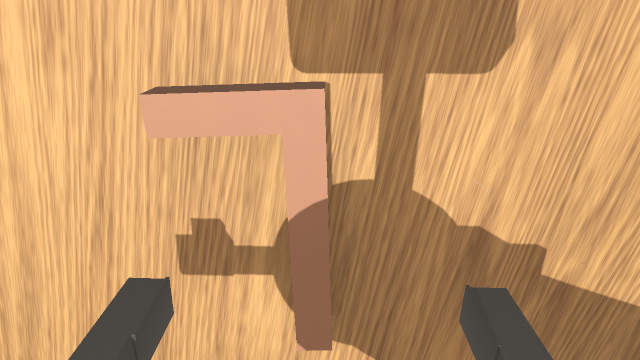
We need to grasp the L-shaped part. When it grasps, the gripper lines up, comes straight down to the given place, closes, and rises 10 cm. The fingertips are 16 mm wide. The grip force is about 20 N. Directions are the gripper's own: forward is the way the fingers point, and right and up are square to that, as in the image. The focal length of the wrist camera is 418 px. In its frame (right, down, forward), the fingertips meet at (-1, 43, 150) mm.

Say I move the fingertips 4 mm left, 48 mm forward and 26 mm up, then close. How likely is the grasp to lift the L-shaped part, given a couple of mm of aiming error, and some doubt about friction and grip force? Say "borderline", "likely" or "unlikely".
likely
